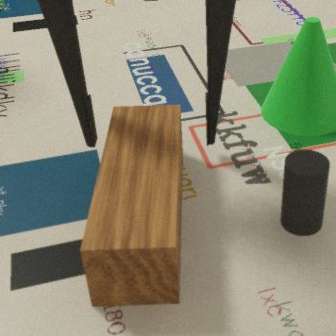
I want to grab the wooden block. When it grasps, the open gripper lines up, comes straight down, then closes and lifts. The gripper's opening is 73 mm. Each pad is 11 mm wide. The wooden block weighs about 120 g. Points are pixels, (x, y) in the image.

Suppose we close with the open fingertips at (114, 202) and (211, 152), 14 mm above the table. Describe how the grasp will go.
A finger hits the wooden block on the way in.
